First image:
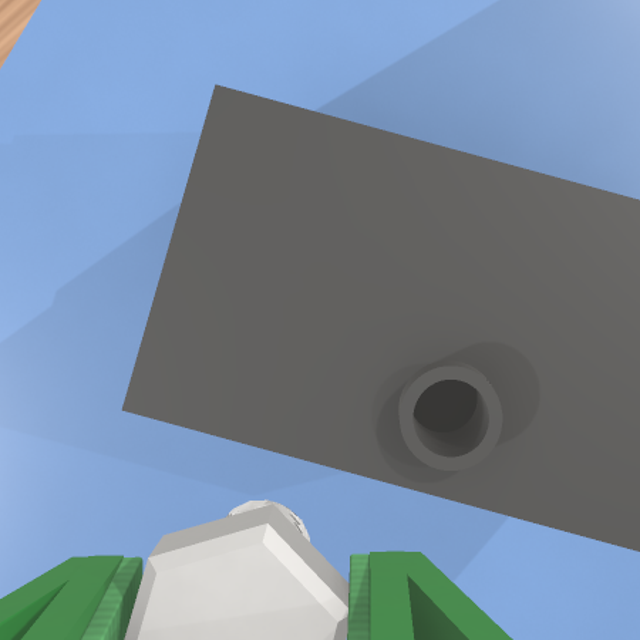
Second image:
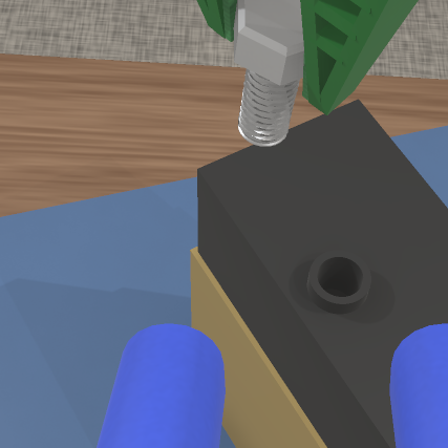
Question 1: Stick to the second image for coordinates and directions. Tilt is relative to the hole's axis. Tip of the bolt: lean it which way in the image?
Right
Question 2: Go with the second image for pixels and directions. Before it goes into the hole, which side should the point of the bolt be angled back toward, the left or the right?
It should be angled back toward the right.
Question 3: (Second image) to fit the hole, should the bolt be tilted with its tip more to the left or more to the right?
right
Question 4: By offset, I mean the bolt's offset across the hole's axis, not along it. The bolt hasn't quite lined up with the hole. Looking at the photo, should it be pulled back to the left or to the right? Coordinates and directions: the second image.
It should be pulled back to the right.
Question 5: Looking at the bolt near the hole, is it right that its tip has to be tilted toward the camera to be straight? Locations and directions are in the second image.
No
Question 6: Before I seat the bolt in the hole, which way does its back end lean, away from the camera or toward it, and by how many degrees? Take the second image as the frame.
Away from the camera, by 3 degrees.
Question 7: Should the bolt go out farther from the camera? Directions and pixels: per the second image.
No
